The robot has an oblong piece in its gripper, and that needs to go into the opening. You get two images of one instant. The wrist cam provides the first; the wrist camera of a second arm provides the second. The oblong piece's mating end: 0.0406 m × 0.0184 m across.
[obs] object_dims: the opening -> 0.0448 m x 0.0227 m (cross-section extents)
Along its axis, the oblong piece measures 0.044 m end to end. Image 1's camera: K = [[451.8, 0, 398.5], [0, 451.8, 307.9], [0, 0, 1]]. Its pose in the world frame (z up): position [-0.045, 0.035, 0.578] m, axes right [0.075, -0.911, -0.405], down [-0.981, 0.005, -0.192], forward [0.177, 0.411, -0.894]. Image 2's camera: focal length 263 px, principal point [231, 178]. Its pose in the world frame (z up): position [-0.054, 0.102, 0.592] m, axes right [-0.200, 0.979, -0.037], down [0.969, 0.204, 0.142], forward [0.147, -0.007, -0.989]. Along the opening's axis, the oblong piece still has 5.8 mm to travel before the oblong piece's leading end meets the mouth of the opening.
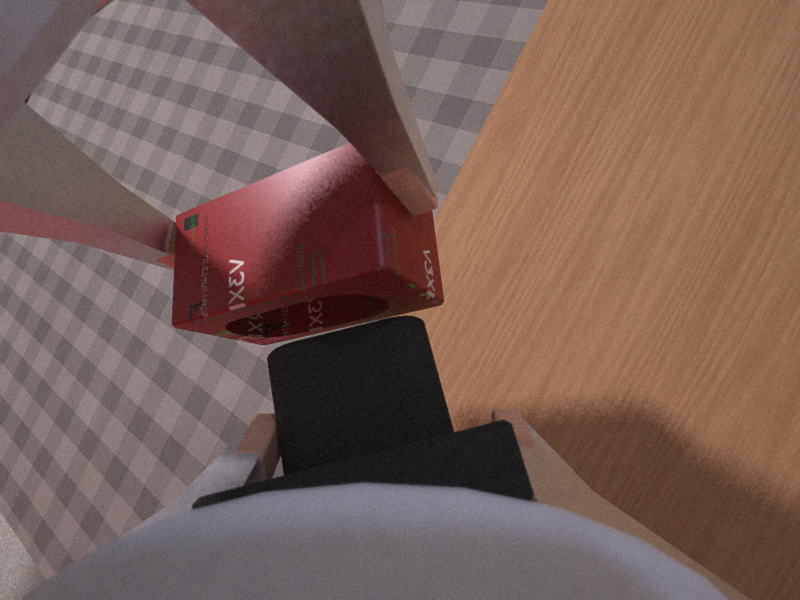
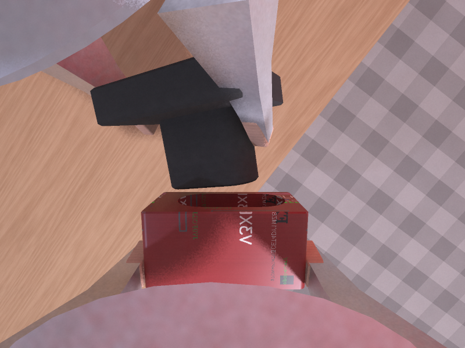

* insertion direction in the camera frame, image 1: [-0.10, -0.96, 0.28]
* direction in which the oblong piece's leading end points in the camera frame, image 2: [0.15, 0.98, 0.16]
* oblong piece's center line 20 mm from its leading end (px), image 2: [206, 137]
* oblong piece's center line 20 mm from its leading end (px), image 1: [362, 417]
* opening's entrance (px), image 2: [231, 199]
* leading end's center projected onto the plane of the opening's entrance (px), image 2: [214, 196]
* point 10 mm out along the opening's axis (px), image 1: [307, 357]

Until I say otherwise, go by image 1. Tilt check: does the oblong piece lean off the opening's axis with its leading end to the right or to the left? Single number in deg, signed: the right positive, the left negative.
-7

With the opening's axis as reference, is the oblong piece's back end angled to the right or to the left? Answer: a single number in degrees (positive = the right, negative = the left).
7

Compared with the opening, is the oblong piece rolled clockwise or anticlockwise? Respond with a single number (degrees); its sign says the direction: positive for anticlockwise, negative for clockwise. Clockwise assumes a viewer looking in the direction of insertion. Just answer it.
-23
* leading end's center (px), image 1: [346, 338]
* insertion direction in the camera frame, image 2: [0.00, 0.99, 0.17]
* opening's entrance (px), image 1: [305, 318]
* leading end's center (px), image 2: [213, 183]

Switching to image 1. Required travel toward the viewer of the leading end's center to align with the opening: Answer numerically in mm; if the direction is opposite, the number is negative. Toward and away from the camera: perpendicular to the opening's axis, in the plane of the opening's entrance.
0.8
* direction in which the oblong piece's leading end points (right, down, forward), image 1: [-0.23, -0.91, 0.33]

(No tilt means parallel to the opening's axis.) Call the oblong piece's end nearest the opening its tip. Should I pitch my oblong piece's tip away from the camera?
No.
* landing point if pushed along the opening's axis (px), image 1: [344, 317]

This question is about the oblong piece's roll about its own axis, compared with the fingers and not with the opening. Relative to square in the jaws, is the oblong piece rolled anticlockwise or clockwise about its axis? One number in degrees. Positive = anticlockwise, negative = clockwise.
4

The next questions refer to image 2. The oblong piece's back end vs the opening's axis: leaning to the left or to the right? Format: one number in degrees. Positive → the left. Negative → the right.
9

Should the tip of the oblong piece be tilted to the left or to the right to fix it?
The tip should be tilted to the left.
